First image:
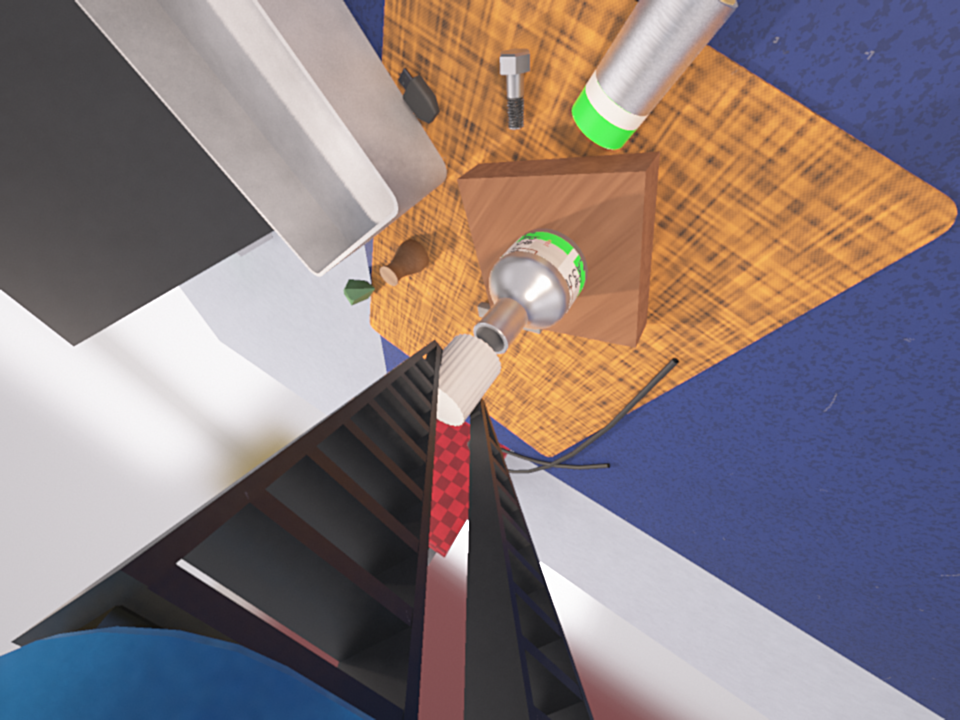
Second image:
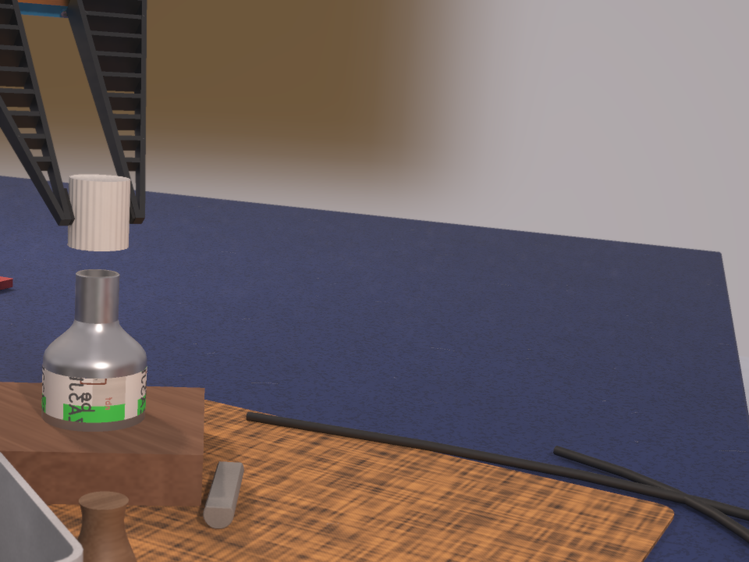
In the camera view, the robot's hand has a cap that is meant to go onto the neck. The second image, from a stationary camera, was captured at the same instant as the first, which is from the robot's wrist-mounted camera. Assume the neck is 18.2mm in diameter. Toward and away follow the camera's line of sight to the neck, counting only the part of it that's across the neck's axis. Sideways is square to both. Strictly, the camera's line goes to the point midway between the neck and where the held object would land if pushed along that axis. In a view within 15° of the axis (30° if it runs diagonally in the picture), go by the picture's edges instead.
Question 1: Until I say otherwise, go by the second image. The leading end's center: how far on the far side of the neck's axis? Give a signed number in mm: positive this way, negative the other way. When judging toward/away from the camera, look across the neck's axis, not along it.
0
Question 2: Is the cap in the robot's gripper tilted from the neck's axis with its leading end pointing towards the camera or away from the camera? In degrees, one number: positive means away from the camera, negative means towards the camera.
0
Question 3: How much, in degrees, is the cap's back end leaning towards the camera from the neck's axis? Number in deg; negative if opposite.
0
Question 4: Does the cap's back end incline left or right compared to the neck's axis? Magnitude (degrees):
0 degrees
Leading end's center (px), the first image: (476, 356)
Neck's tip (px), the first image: (489, 339)
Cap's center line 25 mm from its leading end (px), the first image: (443, 397)
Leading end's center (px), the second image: (98, 246)
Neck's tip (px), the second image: (97, 273)
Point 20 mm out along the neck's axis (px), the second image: (99, 226)
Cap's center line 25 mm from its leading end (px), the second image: (99, 187)
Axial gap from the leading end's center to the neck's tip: 12 mm
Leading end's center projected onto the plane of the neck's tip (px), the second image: (97, 273)
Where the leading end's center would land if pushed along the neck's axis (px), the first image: (489, 339)
